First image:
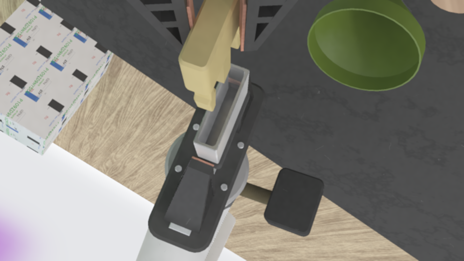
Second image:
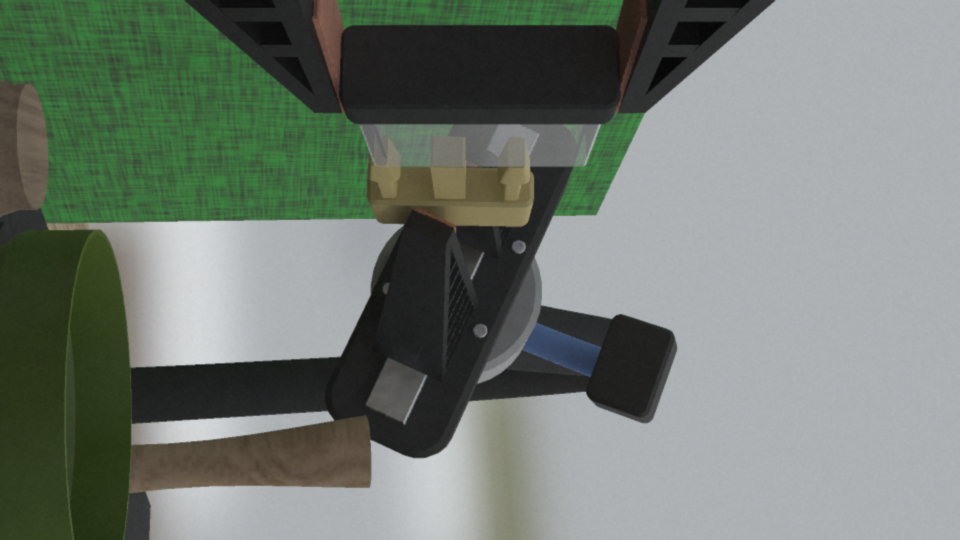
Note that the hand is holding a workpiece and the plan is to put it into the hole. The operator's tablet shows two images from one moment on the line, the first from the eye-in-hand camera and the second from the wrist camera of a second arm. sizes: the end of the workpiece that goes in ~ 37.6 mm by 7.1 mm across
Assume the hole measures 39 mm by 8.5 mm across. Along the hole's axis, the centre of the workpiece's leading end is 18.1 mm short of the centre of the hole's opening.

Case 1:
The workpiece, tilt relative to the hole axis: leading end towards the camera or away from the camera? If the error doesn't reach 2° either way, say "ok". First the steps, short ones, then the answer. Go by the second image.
Leading end at (447, 151)
30 mm back along its center line: (450, 188)
If it were straight, that would be at (452, 189)
The difference has a component of 0.3 px away from the camera
At about 3.84 px/mm, that's 0.3 / 3.84 = 0.1 mm
Its tail end leans asin(0.1 / 30) = 0° that way
Final answer: ok
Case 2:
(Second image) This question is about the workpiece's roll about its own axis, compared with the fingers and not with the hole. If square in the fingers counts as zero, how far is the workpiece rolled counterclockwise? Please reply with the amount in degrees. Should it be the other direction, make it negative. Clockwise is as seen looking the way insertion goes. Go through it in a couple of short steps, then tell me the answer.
Across its leading end, its midline runs from (370, 149) to (525, 152)
Square in the fingers, that would run from (378, 120) to (518, 182)
So it's rolled about 24° clockwise
Final answer: -24
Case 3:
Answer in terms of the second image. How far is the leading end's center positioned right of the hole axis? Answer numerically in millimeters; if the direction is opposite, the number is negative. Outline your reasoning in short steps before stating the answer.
Leading end at (447, 151), hole at (480, 139)
Gap along the axis ≈ 18.1 mm
Pushed straight in, it lands at (444, 122)
Its miss has a component of 34.2 px left
Scale that way ≈ 5.03 px/mm
Offset = 34.2 / 5.03 = 6.8 mm
Final answer: -6.8
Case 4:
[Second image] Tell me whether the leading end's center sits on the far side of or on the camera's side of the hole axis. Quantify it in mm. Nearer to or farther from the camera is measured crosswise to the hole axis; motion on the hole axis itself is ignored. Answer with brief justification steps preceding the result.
The second image: leading end at (447, 151), hole at (480, 139)
The first image: leading end at (219, 73), hole at (221, 105)
Let g be the gap along the axis, d the offset away from the second image's camera, and s the offset to the right in the second image
s ≈ -6.8 mm
In the second image it looks 2.5 mm out along the axis: 0.33 g - 0.94 d - 0.05 s = 2.5
In the first image it looks 13.3 mm out along the axis: 0.33 g + 0.45 d - 0.83 s = 13.3
Solving: g = 17.8 mm, d = 4.0 mm
Final answer: Far side, 4.0 mm
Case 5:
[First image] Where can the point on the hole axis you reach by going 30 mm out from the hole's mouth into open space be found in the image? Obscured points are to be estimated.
(220, 79)
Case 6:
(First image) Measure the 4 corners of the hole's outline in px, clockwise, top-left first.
(228, 65), (245, 71), (214, 147), (196, 140)
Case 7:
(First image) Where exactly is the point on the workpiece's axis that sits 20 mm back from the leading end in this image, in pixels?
(218, 51)
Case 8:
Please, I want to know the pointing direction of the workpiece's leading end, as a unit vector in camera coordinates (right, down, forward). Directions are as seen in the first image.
[0.00, 0.28, 0.96]
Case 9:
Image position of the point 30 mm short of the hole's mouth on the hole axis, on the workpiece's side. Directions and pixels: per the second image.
(480, 182)
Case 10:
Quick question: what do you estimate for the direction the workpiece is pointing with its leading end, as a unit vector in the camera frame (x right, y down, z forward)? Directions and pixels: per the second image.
[0.01, -0.19, -0.98]
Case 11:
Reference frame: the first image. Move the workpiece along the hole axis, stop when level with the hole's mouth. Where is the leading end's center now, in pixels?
(220, 88)
